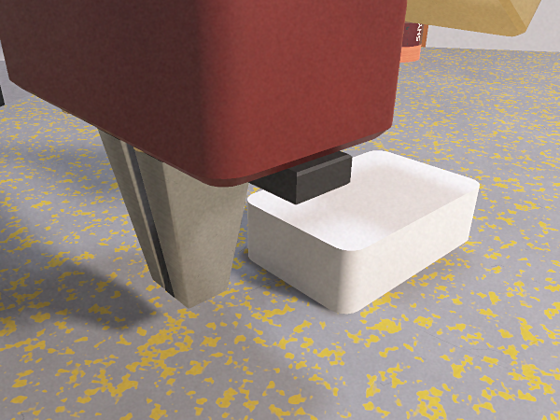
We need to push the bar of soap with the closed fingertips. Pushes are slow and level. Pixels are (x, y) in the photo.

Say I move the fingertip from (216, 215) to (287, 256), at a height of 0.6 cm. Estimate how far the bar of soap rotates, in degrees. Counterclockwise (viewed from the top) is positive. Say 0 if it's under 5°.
29
